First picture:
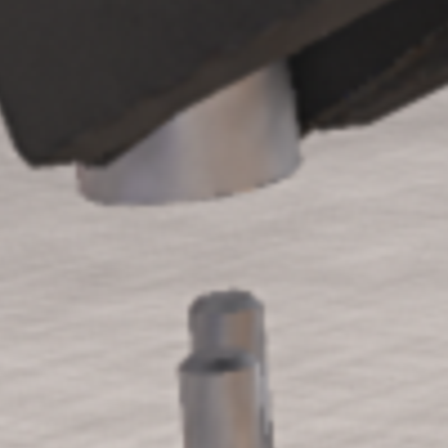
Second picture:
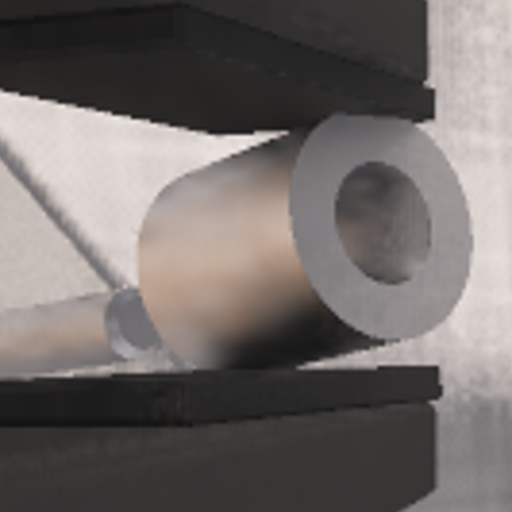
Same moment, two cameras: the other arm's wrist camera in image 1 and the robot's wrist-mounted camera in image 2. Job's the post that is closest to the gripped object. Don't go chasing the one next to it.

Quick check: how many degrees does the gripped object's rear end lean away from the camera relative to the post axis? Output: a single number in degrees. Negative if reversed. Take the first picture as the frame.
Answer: -3
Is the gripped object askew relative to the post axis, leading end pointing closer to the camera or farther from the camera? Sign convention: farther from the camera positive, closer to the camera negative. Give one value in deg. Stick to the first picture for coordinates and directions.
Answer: 3
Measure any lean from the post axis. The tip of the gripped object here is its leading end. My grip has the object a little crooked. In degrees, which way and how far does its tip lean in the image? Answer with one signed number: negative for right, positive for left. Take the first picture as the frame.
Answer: -3°
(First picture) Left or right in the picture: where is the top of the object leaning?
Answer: Left
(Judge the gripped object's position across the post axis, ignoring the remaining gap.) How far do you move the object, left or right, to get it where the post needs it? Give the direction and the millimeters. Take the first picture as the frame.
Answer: 1.0 mm right
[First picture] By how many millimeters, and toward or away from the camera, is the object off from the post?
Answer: 2.6 mm toward the camera.
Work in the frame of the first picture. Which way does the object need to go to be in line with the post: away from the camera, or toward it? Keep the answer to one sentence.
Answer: It needs to go away from the camera.
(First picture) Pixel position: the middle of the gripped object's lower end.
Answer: [190, 179]
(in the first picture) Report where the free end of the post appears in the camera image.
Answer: [217, 353]
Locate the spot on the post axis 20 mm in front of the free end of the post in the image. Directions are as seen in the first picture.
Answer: [196, 87]
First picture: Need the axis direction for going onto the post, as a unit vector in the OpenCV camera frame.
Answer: [0.07, 0.98, 0.17]
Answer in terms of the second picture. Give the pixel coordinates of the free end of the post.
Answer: [141, 322]
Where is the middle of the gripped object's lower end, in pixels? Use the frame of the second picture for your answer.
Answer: [224, 274]
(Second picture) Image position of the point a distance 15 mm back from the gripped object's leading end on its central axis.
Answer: [348, 234]
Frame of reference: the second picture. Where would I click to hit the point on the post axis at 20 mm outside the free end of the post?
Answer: [290, 298]
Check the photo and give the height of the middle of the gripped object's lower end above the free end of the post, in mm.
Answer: 13.6 mm
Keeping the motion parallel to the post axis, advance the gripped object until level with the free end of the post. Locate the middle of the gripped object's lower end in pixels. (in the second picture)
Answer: [127, 292]
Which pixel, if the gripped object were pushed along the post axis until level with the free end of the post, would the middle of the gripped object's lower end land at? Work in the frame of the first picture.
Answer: [205, 361]
